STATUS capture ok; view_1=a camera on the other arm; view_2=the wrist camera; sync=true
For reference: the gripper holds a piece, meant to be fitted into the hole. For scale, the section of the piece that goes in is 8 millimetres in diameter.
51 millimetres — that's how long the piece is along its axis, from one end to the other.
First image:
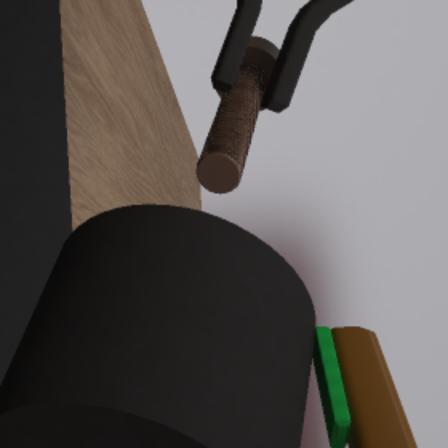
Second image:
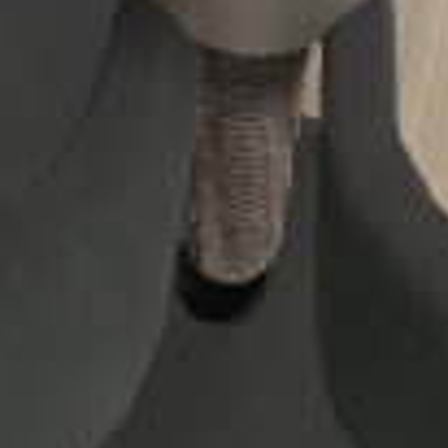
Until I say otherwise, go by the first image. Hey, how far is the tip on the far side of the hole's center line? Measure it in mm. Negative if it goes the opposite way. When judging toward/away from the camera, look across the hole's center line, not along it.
1
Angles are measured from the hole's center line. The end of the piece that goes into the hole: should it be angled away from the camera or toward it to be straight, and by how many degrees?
Away from the camera, 16°
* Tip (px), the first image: (218, 174)
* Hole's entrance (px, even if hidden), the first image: (165, 301)
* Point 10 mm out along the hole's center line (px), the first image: (181, 249)
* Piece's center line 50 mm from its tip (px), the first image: (251, 68)
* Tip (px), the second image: (233, 229)
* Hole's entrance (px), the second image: (218, 267)
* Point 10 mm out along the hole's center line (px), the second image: (213, 259)
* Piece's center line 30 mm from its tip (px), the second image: (250, 44)
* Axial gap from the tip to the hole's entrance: 29 mm
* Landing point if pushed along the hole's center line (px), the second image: (241, 259)
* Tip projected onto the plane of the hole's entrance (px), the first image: (178, 310)
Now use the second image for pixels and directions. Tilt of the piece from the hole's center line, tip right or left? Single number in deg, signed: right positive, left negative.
-3
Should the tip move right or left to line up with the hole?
Left
